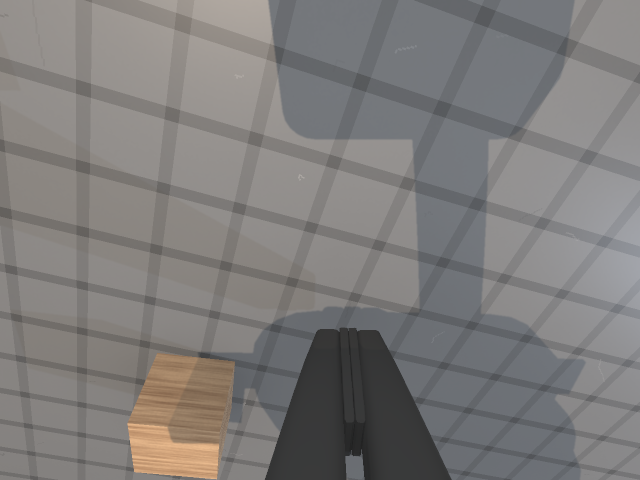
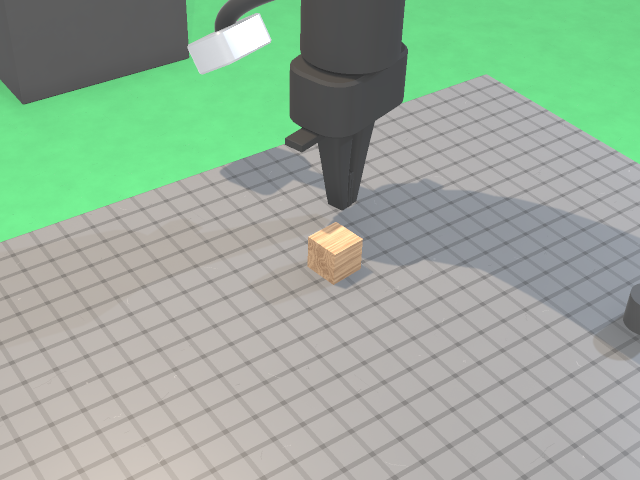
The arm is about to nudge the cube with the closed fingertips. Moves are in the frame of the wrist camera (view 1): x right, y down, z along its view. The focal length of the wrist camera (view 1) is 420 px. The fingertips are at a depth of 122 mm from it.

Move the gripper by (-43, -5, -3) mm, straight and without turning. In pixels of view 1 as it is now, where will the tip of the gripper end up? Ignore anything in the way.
(196, 328)

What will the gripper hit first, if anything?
Nothing

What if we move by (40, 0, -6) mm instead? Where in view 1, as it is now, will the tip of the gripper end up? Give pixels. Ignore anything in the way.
(492, 349)

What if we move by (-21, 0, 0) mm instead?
(273, 344)
